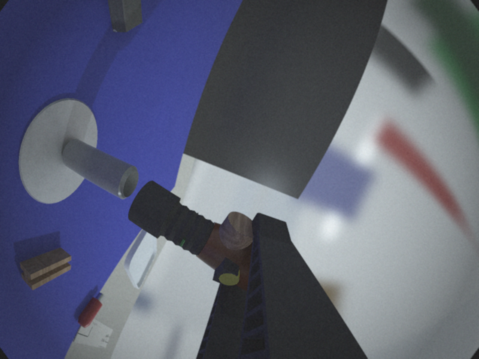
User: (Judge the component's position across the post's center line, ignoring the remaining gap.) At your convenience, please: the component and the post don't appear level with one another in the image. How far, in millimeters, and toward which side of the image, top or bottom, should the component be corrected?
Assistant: Toward the top, 6 mm
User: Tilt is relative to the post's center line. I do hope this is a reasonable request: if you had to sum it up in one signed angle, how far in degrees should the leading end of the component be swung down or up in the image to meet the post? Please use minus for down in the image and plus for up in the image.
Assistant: -8°
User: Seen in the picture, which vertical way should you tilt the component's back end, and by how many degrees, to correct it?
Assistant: Up, 8°
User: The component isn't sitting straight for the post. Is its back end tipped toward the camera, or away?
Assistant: Away
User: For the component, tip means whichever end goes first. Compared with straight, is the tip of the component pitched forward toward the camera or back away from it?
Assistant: The tip is pitched forward toward the camera.
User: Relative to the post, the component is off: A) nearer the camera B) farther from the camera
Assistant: B
